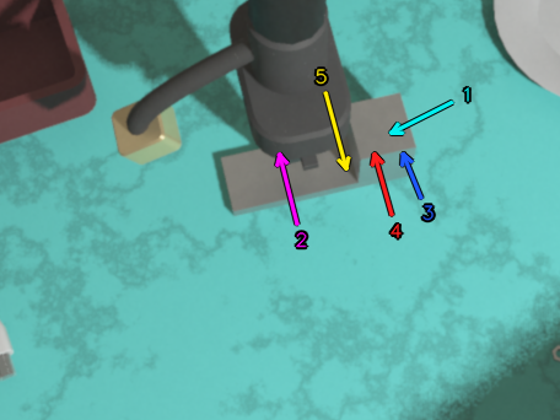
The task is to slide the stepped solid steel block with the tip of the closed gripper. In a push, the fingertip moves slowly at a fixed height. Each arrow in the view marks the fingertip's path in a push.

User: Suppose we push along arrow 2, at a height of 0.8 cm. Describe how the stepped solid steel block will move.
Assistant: It slides, and turns clockwise by about 30° (seen from above).

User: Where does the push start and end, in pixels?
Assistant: From (297, 223) to (279, 154)
